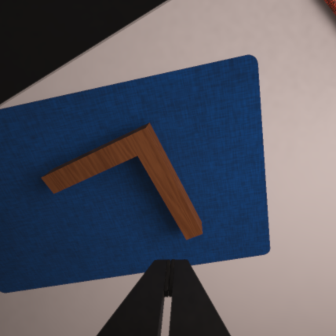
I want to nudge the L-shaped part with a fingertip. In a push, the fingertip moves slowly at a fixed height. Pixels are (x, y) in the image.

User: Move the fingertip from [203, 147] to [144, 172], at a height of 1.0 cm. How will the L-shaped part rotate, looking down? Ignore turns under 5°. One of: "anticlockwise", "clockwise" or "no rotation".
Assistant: no rotation

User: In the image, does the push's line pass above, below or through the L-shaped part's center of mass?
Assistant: Through it

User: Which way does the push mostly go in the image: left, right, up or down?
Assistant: left
